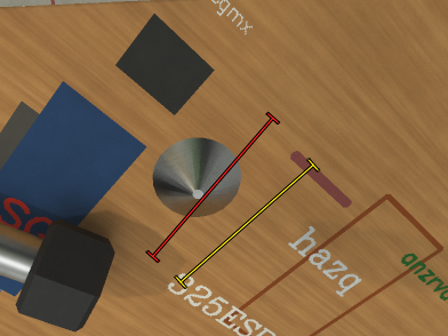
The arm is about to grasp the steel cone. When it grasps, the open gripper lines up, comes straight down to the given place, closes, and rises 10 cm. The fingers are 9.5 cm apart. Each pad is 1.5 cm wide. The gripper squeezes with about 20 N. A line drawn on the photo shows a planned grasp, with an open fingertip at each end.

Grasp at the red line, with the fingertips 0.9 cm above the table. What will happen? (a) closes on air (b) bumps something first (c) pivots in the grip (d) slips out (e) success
d
